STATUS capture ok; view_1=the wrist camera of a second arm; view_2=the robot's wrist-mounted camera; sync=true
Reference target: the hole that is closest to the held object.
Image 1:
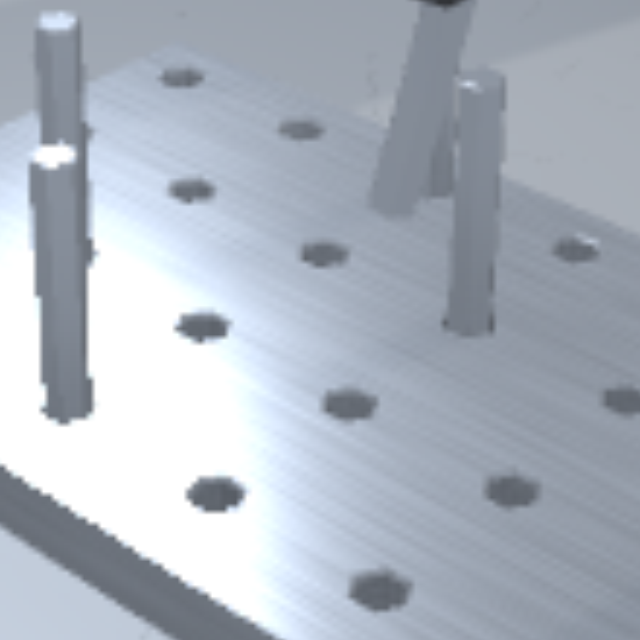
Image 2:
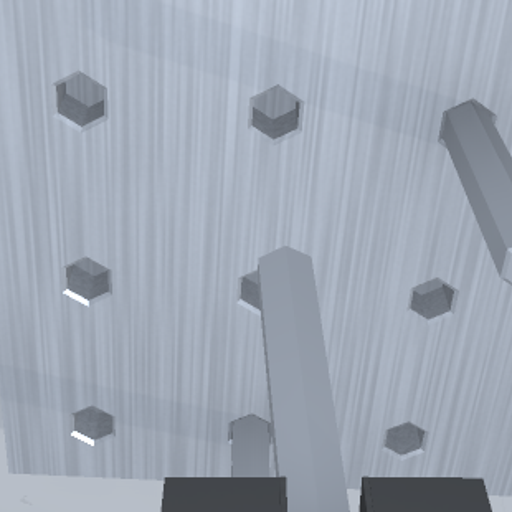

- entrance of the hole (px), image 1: [350, 403]
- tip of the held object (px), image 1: [391, 206]
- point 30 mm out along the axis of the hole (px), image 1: [355, 243]
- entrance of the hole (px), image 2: [275, 115]
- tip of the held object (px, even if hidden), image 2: [284, 266]
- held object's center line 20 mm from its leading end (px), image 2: [297, 377]
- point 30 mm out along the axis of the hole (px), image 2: [280, 195]
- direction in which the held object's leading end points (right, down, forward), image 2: [-0.07, -0.75, 0.66]
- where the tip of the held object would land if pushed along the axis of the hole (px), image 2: [277, 152]
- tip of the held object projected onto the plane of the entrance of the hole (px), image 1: [382, 416]

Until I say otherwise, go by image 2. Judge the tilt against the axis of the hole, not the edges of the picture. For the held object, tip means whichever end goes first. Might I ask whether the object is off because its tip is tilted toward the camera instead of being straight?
Yes

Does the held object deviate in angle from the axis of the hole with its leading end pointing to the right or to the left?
left

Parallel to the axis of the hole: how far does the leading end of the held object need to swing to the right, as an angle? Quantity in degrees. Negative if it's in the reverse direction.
2

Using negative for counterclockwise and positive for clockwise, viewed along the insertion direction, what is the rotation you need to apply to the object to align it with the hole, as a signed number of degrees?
+4°

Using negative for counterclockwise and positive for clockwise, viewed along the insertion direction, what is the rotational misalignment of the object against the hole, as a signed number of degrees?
-4°

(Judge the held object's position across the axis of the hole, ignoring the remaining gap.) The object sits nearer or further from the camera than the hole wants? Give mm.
Further, 6.2 mm.

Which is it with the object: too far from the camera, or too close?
Too far from the camera, 6.2 mm.
